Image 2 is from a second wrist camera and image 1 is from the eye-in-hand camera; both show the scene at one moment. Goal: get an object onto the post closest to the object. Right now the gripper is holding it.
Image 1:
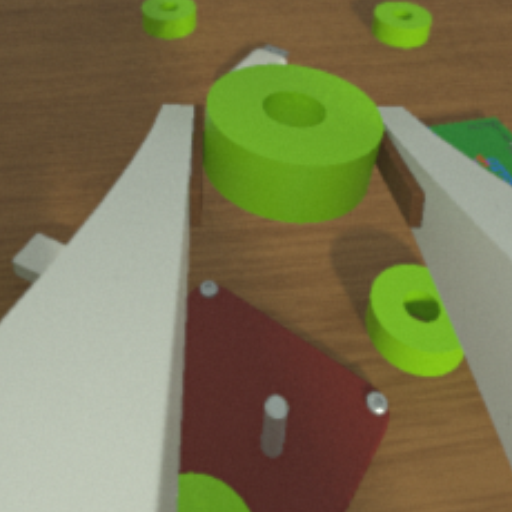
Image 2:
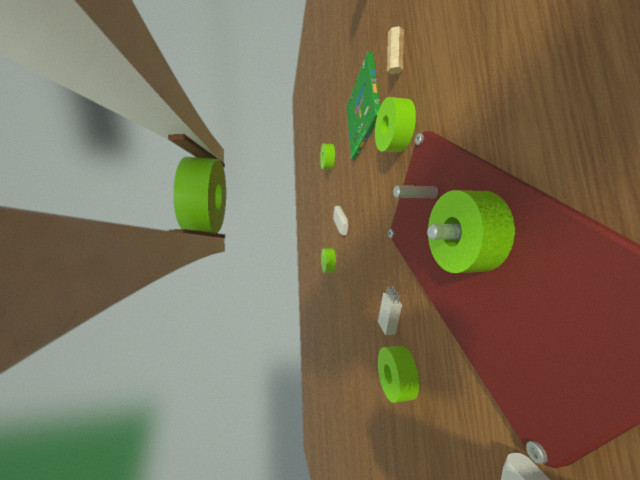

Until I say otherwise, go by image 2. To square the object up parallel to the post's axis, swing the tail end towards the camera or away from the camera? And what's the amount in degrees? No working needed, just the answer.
4 degrees towards
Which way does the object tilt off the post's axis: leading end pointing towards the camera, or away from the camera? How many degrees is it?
4 degrees towards
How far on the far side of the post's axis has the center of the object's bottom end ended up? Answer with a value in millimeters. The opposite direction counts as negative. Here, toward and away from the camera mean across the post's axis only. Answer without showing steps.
1.7
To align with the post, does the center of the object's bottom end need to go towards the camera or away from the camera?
towards
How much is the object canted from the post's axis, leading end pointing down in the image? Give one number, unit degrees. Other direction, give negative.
3
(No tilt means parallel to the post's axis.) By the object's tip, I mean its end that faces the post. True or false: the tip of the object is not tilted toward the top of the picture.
True
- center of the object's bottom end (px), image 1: (284, 163)
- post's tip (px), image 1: (276, 405)
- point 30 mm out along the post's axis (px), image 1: (284, 340)
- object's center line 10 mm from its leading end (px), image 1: (291, 123)
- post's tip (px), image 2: (395, 191)
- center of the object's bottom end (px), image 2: (218, 197)
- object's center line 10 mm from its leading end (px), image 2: (196, 195)
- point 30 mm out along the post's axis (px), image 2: (339, 190)
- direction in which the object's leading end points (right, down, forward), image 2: [0.99, 0.06, 0.13]
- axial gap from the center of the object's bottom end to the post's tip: 87.2 mm
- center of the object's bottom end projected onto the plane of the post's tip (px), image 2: (393, 199)
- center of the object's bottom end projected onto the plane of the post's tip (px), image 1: (262, 395)
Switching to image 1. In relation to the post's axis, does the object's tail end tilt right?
yes
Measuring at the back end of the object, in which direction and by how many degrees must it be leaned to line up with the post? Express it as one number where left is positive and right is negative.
+3°
